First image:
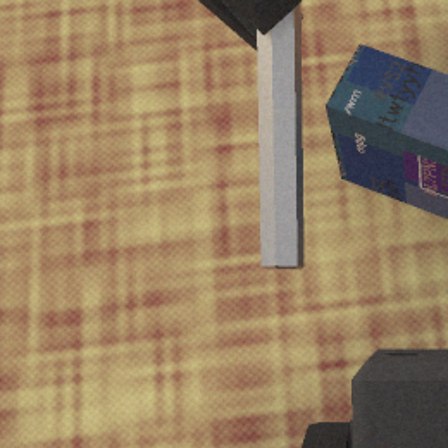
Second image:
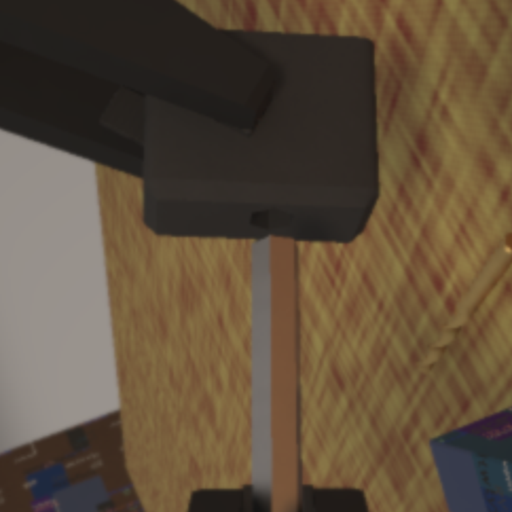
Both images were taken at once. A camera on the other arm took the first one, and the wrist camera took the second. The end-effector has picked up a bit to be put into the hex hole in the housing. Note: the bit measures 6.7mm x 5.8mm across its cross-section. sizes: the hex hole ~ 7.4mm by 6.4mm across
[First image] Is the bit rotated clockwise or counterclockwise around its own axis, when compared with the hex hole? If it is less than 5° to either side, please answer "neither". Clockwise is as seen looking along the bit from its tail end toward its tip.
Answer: Counterclockwise

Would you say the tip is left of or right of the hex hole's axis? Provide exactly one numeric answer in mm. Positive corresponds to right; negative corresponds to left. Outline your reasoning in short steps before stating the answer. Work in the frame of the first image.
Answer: Tip at (282, 269), hex hole at (406, 354)
Gap along the axis ≈ 13.2 mm
Pushed straight in, it lands at (284, 355)
Its miss has a component of 122.1 px left
Scale that way ≈ 6.43 px/mm
Offset = 122.1 / 6.43 = 19.0 mm
=> -19.0

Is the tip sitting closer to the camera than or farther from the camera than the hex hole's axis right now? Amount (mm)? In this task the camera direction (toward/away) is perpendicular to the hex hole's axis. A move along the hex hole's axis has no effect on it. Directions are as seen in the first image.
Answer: 0.1 mm closer

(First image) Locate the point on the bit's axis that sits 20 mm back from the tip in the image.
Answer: (280, 135)

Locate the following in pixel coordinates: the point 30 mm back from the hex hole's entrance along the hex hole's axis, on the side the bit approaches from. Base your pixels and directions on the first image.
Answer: (406, 159)

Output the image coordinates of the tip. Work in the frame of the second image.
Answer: (275, 243)

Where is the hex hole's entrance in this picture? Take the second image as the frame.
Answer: (271, 219)

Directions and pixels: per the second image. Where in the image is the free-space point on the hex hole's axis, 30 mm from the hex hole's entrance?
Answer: (272, 403)

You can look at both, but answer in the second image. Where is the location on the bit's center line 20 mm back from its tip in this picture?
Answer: (276, 385)

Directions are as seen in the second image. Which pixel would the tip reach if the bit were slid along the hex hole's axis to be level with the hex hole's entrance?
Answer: (274, 156)
